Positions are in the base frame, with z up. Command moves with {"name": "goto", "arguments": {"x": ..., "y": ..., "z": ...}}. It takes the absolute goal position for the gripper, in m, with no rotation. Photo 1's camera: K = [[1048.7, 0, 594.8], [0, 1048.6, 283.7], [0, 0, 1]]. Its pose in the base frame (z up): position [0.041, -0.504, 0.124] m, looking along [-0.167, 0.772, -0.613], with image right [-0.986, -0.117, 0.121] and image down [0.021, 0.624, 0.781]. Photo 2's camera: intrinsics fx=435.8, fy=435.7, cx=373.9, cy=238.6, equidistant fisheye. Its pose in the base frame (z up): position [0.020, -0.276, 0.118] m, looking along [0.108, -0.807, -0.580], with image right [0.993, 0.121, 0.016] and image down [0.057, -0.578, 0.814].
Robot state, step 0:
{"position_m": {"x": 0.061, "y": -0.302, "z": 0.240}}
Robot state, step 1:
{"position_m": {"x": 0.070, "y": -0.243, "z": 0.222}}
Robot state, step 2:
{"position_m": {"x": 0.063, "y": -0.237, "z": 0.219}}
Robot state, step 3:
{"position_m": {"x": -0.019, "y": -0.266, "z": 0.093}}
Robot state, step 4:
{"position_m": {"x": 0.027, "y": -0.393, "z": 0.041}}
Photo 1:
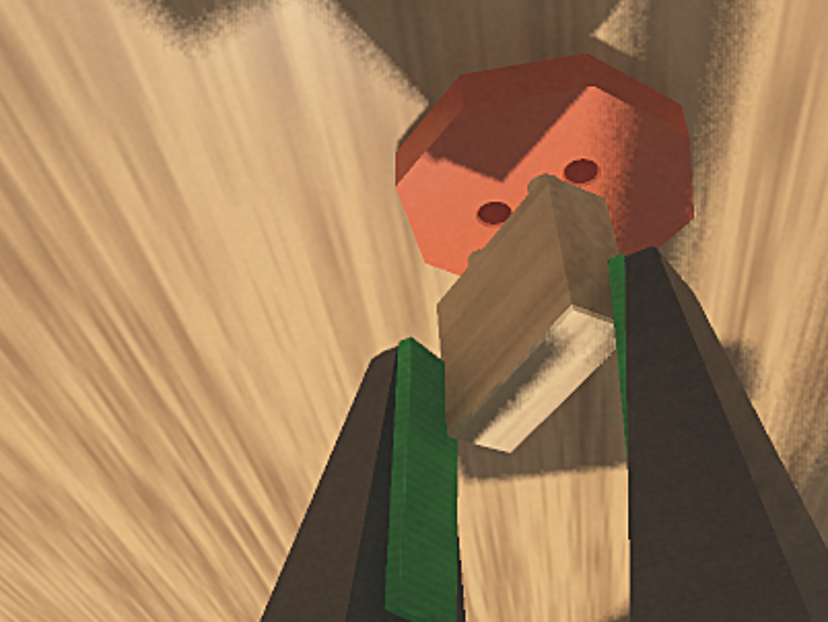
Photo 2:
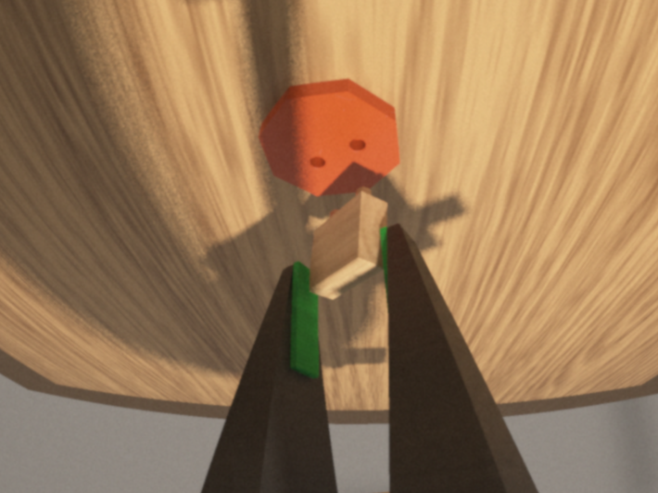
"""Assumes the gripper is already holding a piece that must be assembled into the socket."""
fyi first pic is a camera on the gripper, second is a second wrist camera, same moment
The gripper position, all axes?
{"x": 0.027, "y": -0.393, "z": 0.041}
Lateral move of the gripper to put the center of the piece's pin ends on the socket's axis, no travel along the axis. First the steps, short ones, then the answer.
Now at {"x": 0.027, "y": -0.393, "z": 0.041}
Move by {"x": -0.005, "y": 0.009, "z": 0.000}
x: 0.027 - 0.005 = 0.022
y: -0.393 + 0.009 = -0.384
z: 0.041 + 0.000 = 0.041
So: {"name": "goto", "arguments": {"x": 0.022, "y": -0.384, "z": 0.041}}
